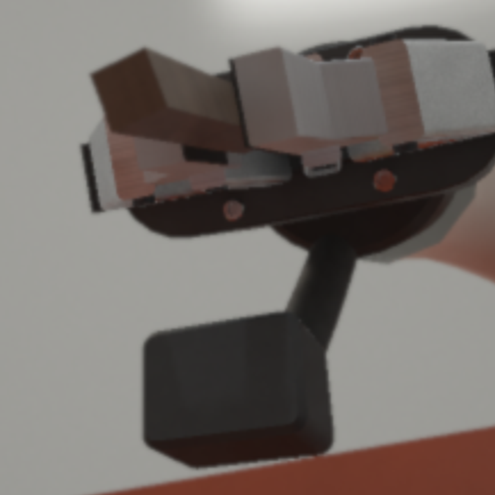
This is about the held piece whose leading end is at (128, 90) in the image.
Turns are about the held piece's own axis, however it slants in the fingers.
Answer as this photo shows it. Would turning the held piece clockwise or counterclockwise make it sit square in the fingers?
clockwise
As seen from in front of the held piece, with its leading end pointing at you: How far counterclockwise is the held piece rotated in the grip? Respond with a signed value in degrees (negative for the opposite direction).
+11
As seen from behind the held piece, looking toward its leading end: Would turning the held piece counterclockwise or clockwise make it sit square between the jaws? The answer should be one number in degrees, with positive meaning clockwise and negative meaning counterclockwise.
-11
